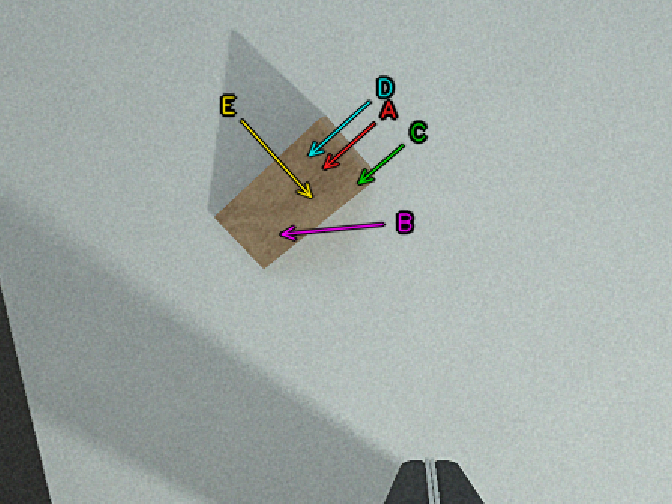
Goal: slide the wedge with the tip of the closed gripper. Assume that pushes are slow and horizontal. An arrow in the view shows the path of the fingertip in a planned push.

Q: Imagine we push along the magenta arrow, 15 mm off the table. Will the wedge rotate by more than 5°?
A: Yes
